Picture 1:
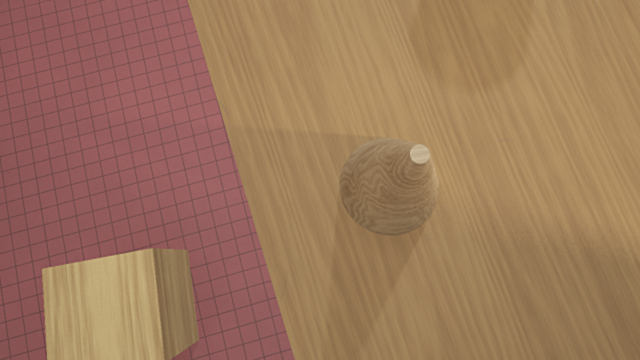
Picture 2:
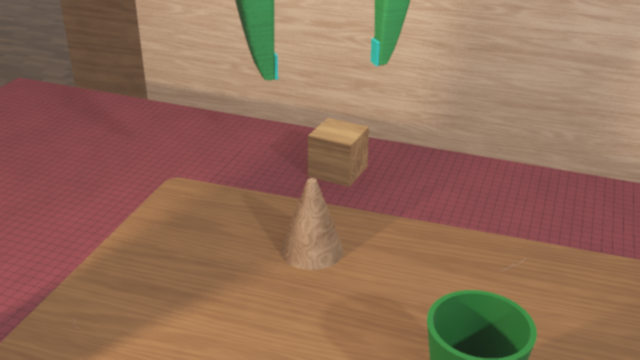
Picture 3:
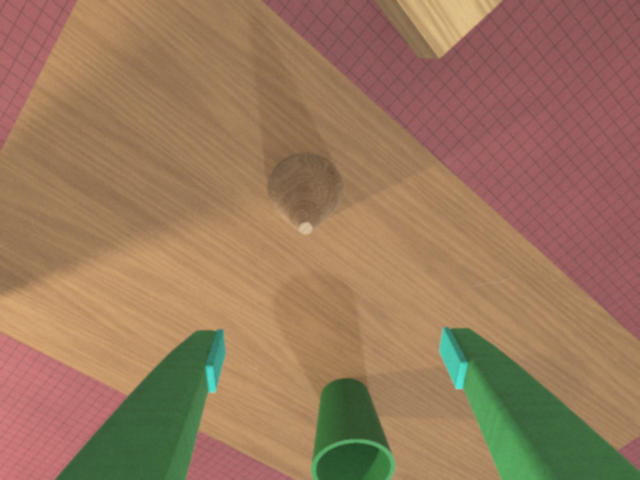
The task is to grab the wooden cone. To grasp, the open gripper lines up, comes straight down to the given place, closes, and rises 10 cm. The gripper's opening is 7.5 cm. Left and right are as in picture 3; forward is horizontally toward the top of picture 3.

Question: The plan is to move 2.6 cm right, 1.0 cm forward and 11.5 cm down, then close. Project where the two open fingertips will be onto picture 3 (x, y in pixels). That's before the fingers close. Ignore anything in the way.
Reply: [301, 201] and [427, 202]

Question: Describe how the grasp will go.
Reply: A finger hits the wooden cone on the way in.

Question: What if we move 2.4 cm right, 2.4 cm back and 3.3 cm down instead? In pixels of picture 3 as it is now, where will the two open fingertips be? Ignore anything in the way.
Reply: [298, 335] and [464, 333]

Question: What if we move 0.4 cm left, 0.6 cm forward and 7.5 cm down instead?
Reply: [242, 235] and [390, 235]
